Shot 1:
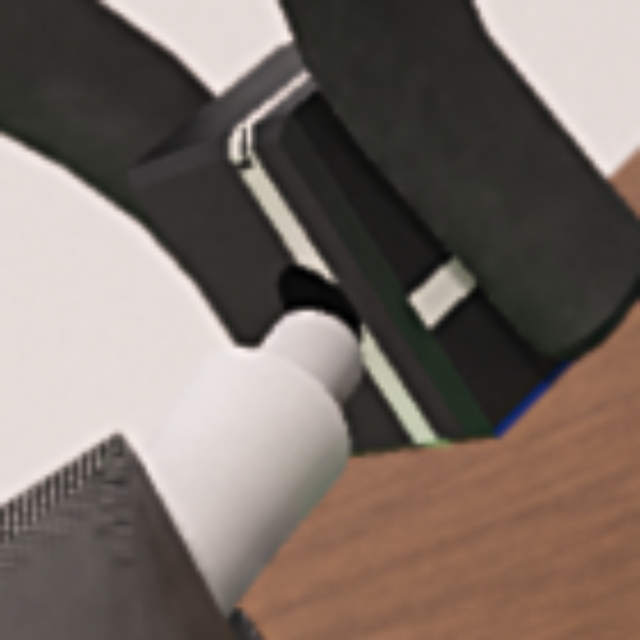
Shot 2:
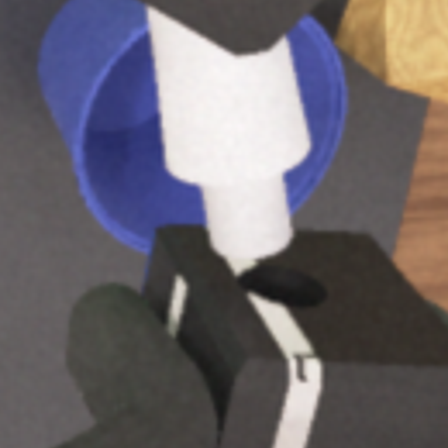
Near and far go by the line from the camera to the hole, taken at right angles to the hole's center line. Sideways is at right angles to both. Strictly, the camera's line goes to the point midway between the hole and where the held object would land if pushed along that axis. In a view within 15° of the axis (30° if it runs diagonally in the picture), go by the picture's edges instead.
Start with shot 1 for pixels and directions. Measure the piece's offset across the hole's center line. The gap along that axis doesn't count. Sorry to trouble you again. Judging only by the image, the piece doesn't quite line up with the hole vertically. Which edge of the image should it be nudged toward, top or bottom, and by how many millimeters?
Top, 1.8 mm
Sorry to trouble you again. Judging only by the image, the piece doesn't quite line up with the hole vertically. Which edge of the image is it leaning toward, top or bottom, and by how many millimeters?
Bottom, 1.8 mm
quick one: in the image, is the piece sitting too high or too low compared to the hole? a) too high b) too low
b
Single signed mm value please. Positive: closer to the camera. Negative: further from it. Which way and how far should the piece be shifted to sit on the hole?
-2.3
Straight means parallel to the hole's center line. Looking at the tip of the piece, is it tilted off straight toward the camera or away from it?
Away
